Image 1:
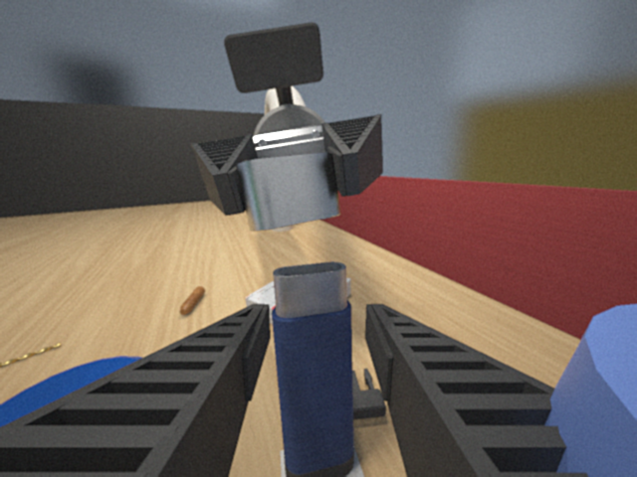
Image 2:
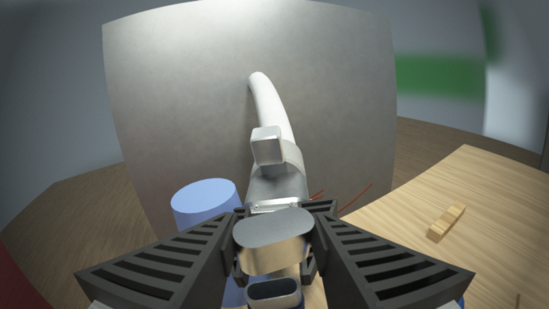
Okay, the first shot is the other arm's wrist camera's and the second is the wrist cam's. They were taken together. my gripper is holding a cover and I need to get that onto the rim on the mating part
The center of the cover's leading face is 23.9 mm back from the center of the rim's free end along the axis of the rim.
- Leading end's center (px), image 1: (297, 221)
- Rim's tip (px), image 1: (310, 268)
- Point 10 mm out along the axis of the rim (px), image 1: (308, 248)
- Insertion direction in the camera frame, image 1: [0.04, 0.98, 0.20]
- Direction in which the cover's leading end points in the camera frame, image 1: [0.16, 0.98, 0.16]
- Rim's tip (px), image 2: (271, 288)
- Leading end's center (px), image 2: (274, 256)
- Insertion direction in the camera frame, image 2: [0.11, 0.91, 0.41]
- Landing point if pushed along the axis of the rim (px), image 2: (278, 278)
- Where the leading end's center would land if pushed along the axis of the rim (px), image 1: (300, 275)

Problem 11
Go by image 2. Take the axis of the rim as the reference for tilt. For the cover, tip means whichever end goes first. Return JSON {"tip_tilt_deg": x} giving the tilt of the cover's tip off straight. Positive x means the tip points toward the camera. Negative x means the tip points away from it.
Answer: {"tip_tilt_deg": -4}

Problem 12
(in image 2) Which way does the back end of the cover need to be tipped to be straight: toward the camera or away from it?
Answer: The back end needs to be tipped away from the camera.

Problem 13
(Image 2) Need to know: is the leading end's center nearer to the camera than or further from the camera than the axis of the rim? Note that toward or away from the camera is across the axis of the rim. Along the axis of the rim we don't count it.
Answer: Further

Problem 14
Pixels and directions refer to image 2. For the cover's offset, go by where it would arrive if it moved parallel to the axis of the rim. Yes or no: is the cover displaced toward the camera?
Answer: No

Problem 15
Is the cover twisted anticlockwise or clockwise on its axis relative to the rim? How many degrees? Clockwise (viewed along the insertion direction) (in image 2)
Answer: 12° anticlockwise

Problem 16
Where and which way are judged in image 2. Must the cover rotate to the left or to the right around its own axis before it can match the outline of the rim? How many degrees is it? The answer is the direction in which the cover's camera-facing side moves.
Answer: 12° left

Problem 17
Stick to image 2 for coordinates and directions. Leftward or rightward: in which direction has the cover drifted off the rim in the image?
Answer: Rightward

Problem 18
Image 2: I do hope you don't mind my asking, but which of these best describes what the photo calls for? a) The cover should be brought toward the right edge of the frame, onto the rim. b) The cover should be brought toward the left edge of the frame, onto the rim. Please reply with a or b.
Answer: b

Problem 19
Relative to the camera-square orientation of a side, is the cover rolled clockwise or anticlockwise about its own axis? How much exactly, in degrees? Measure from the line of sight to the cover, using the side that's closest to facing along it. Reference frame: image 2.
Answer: 21° anticlockwise

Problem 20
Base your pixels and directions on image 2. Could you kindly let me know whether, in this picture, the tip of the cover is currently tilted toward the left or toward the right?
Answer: The tip is tilted toward the left.

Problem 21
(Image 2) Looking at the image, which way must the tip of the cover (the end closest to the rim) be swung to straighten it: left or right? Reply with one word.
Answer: right

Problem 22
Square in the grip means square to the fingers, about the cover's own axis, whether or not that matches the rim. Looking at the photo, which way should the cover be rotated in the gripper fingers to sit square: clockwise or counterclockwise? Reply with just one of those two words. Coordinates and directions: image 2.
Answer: clockwise

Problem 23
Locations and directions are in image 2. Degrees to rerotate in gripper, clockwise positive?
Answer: +21°
